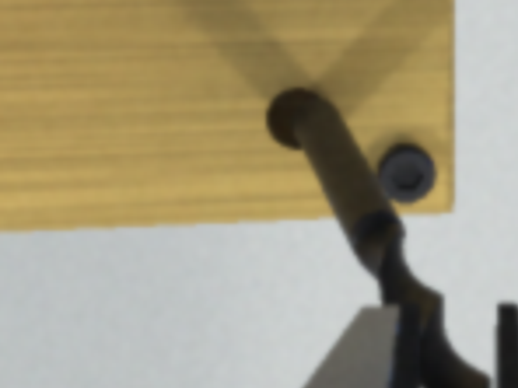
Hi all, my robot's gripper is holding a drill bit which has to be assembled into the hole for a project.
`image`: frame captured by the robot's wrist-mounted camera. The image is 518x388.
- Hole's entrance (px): (298, 119)
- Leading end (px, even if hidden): (315, 119)
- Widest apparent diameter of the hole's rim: 65 px
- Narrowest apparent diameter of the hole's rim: 62 px
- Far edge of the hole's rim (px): (303, 149)
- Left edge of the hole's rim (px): (266, 124)
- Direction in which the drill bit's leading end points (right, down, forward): [-0.28, -0.51, 0.82]
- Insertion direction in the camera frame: [-0.14, -0.43, 0.89]
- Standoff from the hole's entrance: 0.5 mm
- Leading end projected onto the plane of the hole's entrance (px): (315, 118)
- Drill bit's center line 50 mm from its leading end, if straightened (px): (352, 313)
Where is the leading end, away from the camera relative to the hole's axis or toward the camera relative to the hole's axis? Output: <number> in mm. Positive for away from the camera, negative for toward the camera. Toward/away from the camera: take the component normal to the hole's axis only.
0.2
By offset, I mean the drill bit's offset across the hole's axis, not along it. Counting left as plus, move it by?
1.8 mm
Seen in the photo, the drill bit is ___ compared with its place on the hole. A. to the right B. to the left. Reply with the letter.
A
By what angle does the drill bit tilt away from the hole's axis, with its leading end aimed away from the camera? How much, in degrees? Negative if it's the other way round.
-7
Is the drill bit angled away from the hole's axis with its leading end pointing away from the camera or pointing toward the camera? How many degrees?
Toward, 7°
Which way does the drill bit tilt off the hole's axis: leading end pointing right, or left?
Left
